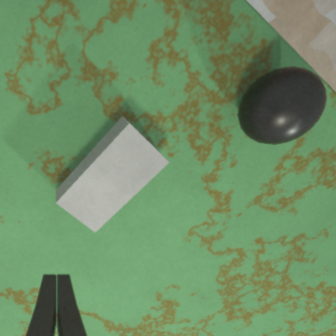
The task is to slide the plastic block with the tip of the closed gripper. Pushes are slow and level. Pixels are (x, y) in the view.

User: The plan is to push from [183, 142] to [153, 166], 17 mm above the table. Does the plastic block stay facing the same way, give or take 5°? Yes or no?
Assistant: No
